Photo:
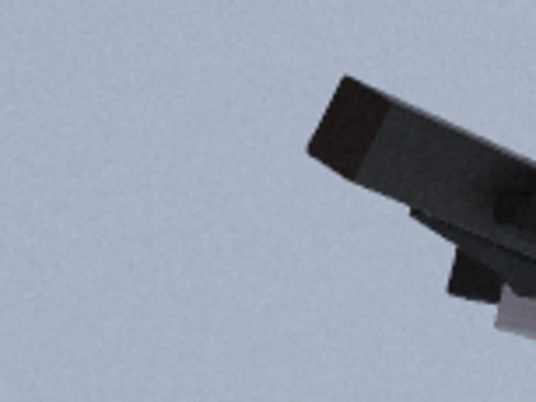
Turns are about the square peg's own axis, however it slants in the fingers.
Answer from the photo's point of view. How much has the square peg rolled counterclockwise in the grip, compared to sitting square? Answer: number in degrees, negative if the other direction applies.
-17
